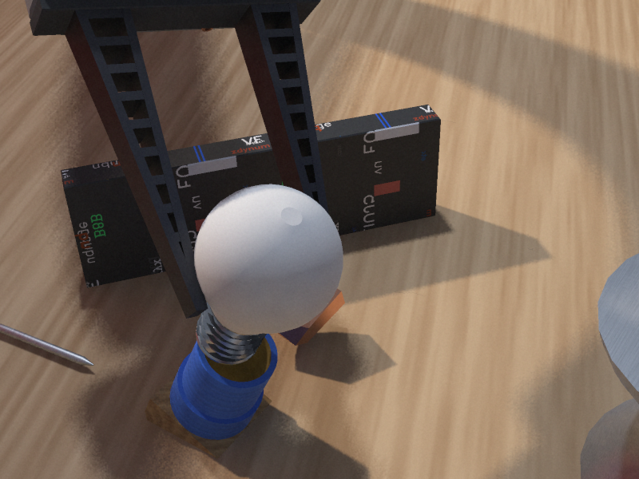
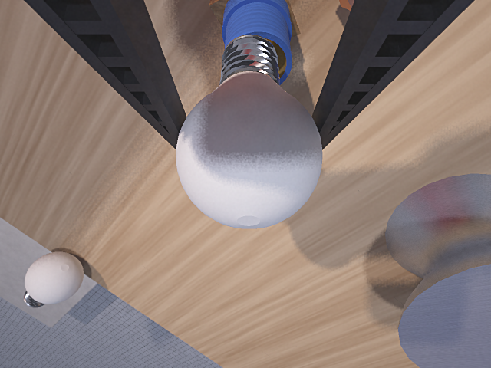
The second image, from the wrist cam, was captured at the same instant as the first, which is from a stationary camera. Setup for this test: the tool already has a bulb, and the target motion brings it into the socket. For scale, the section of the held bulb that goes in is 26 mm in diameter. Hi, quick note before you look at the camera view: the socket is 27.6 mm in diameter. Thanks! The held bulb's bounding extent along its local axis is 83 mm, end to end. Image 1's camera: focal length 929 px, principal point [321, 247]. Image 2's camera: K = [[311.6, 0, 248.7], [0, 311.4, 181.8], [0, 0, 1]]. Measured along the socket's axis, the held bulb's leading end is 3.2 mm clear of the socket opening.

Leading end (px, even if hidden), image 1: [226, 337]
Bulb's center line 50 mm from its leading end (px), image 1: [262, 269]
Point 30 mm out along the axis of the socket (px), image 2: [258, 107]
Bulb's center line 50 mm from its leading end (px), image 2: [249, 142]
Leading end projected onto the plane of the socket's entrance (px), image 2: [250, 54]
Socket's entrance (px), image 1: [237, 350]
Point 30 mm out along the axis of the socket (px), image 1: [258, 310]
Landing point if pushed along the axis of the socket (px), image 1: [224, 341]
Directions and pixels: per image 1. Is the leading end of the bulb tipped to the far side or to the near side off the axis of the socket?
Far side
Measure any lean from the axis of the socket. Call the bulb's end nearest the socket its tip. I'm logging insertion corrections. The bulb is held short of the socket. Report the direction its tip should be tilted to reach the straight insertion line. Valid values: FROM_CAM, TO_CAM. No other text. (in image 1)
TO_CAM
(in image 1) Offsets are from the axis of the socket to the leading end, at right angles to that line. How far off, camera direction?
1.1 mm too far from the camera.
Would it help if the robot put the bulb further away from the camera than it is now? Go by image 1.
No
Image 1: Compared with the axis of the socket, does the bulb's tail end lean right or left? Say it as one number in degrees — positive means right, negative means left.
1.3
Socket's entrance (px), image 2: [257, 64]
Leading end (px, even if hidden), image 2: [250, 58]
